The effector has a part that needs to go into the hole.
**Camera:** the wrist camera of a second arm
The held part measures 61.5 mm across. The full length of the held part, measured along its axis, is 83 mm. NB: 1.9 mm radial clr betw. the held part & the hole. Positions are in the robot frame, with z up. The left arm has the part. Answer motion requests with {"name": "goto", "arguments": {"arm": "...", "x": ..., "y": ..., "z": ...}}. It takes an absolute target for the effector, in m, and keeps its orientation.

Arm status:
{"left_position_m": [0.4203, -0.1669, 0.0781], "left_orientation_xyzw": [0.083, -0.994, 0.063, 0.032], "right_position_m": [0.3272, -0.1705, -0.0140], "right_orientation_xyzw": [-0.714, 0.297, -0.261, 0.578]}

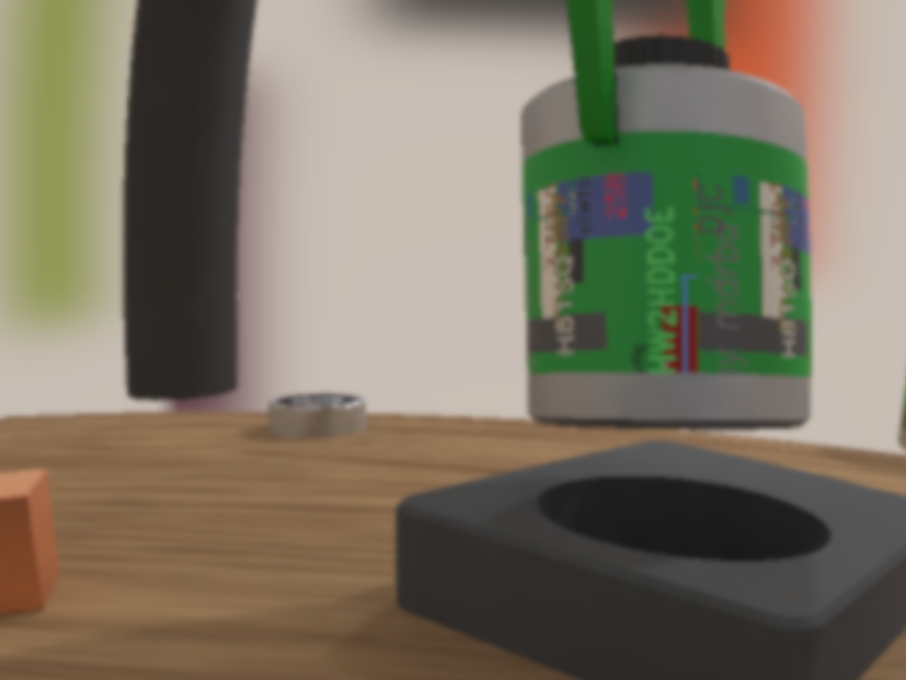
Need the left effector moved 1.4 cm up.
{"name": "goto", "arguments": {"arm": "left", "x": 0.4203, "y": -0.1669, "z": 0.0921}}
